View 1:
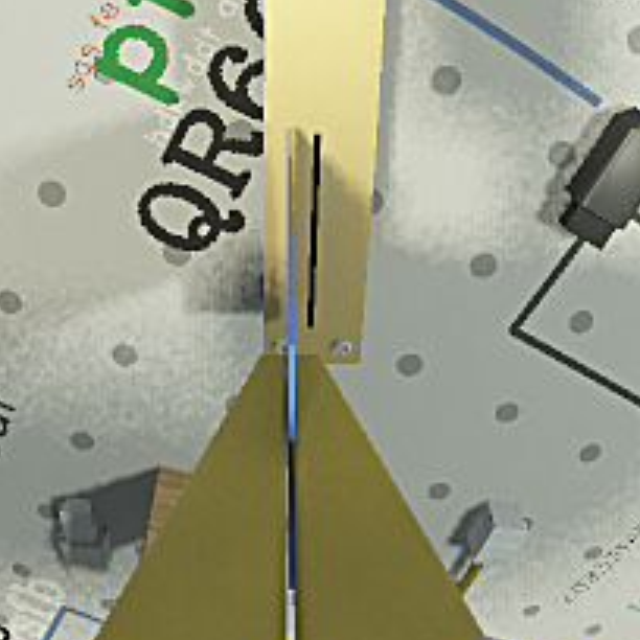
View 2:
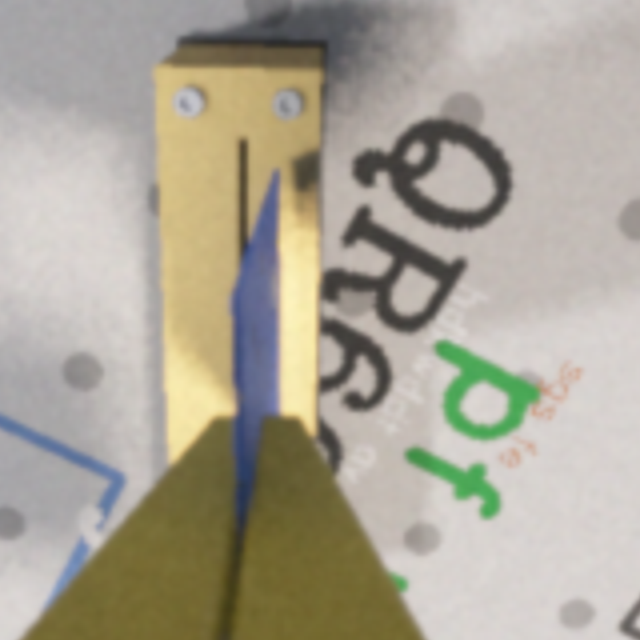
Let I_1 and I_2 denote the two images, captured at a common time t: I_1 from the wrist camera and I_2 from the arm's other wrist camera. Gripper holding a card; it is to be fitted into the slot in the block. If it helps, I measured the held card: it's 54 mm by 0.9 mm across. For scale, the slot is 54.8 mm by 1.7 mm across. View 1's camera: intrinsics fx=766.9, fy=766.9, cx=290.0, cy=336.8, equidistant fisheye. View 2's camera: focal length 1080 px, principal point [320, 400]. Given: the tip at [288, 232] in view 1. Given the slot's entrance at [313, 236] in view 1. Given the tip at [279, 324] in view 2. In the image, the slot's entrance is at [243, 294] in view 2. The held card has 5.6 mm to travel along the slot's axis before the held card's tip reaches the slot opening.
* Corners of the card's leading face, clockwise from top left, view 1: [286, 134], [290, 134], [290, 318], [286, 318]
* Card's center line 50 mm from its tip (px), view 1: [289, 351]
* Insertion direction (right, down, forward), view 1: [0.00, -0.52, 0.85]
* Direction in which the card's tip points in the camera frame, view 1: [-0.01, -0.57, 0.82]
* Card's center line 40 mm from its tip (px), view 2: [267, 402]
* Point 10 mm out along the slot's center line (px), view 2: [239, 312]
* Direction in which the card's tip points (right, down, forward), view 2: [0.01, -0.34, 0.94]
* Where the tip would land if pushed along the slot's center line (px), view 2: [280, 313]
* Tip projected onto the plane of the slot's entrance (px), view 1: [288, 223]
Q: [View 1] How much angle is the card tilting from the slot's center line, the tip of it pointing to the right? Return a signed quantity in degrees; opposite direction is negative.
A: 0
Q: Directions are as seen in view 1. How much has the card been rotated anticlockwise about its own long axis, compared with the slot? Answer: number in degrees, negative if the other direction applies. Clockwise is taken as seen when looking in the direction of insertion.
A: 1
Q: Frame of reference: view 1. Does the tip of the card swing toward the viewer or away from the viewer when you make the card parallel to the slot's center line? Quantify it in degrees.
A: Away, 3 degrees
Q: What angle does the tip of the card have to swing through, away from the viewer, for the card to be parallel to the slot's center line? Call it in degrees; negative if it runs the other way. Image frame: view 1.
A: 3
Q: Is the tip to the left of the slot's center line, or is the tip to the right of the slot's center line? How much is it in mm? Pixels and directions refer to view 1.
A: Left, 6.3 mm
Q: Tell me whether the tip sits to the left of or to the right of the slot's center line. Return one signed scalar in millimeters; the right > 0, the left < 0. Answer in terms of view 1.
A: -6.3
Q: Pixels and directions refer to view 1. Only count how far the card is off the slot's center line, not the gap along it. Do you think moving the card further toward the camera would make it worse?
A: Yes
